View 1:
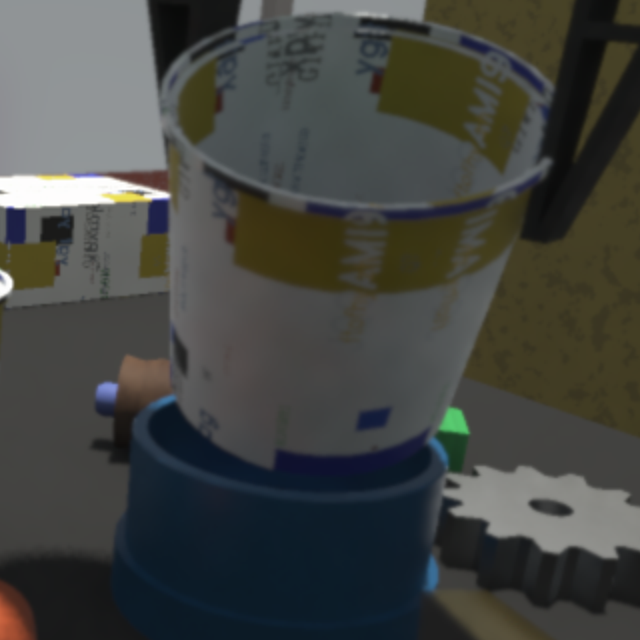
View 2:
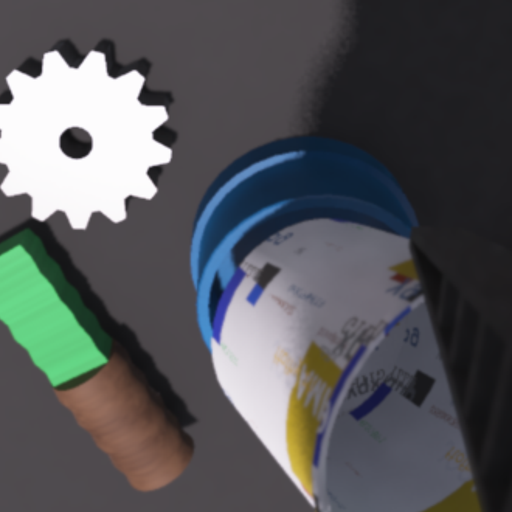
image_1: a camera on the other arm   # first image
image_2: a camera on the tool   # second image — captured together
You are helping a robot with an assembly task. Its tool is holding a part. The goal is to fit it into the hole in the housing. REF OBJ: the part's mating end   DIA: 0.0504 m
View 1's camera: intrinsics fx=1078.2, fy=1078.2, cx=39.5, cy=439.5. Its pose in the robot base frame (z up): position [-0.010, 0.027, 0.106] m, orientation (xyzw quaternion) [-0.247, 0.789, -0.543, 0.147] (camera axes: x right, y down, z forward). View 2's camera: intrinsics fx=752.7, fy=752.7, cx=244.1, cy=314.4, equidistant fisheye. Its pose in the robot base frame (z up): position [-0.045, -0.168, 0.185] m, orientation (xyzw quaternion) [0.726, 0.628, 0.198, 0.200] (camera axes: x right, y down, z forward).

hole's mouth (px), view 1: (286, 435)
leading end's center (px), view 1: (306, 376)
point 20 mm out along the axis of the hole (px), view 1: (299, 332)
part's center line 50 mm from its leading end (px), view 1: (351, 131)
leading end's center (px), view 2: (317, 328)
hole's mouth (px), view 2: (318, 307)
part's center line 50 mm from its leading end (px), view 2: (452, 422)
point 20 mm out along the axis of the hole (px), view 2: (329, 356)
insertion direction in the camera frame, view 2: [-0.04, -0.54, 0.84]
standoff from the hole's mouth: 12 mm
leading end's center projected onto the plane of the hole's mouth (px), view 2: (311, 301)
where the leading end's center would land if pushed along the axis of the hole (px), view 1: (298, 435)
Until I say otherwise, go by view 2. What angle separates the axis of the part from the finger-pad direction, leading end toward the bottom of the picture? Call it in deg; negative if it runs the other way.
10
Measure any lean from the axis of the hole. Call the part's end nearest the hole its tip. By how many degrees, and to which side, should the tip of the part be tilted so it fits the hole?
23° to the right
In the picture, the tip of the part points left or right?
left
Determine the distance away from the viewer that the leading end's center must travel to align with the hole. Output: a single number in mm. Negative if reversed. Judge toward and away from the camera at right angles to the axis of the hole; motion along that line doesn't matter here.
2
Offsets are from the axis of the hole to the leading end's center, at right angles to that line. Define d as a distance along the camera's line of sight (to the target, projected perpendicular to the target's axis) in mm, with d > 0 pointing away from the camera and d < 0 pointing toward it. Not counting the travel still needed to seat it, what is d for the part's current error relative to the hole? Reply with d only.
-2
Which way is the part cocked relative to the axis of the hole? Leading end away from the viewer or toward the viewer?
away
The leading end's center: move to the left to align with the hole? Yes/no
no
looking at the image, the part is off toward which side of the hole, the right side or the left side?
the left side
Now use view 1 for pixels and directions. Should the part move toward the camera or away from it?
toward
